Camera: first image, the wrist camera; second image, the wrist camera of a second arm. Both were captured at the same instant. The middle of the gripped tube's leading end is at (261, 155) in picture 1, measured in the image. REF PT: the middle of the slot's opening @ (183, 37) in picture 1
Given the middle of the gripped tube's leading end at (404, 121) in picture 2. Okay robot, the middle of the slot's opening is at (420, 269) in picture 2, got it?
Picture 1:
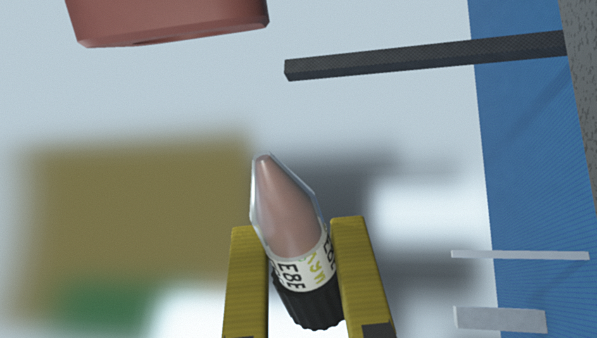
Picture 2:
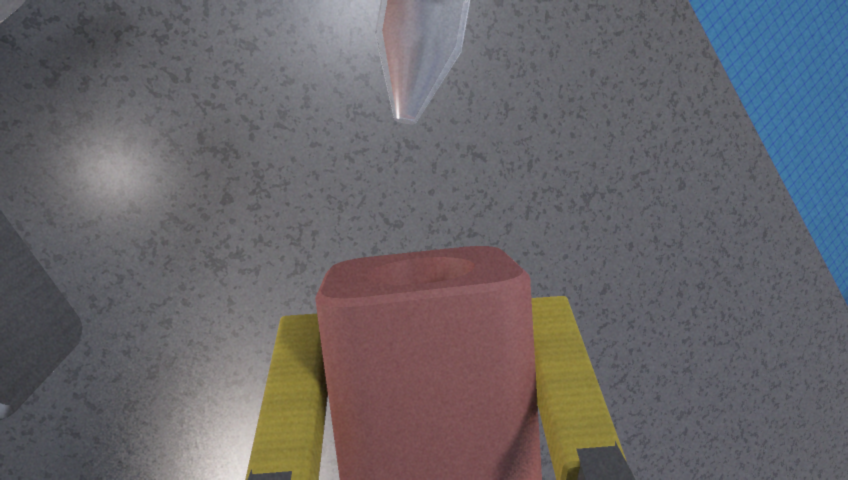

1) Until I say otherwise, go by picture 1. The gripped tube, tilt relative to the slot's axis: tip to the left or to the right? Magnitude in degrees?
11.7° left

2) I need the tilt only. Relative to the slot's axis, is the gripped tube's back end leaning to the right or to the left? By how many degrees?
11.7° right

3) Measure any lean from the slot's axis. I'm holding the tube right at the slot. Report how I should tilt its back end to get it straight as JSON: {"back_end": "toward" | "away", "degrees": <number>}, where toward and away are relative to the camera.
{"back_end": "toward", "degrees": 14.2}

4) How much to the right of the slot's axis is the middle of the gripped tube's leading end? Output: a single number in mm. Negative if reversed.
9.1

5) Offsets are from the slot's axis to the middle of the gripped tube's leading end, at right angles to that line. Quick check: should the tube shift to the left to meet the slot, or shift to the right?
It should shift to the left.

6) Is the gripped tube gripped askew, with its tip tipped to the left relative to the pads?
yes
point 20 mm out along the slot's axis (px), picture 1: (209, 152)
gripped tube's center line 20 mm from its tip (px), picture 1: (292, 231)
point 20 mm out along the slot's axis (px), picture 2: (407, 134)
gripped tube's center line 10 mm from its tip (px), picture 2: (415, 59)
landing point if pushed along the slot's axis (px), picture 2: (418, 256)
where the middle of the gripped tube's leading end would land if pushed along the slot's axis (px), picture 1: (238, 29)

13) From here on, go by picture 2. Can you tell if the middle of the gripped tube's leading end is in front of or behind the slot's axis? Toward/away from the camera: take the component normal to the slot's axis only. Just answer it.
behind
